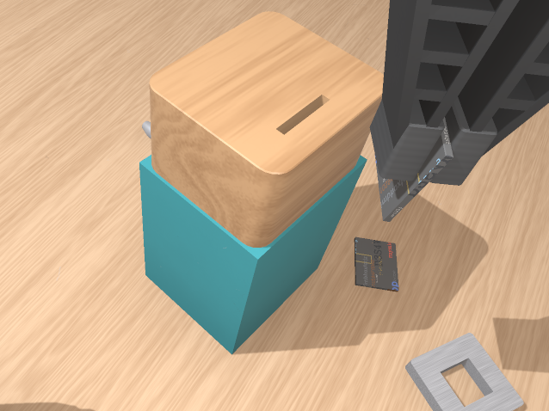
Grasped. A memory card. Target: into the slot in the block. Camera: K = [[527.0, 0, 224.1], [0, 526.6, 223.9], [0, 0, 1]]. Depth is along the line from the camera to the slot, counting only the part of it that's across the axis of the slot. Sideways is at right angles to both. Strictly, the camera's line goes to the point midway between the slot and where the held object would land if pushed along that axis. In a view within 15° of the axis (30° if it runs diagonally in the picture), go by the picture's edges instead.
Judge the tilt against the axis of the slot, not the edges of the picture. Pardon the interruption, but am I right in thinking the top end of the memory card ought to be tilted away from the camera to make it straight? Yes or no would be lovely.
Yes
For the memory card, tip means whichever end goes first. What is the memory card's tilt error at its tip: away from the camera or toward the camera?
The tip is off by 3.5° away from the camera.
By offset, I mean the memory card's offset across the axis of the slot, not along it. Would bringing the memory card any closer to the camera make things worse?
Yes
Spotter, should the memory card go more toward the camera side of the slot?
No
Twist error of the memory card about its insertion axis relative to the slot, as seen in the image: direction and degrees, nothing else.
counterclockwise 41.3°
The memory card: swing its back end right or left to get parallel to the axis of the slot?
Left
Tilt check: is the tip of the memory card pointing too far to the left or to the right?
left
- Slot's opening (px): (303, 113)
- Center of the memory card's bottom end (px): (381, 186)
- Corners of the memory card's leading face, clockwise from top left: (374, 154), (380, 155), (389, 222), (382, 221)
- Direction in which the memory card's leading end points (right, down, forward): [-0.21, 0.48, 0.85]
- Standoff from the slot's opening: 3 mm
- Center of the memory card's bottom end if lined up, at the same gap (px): (305, 107)
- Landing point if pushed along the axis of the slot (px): (378, 192)
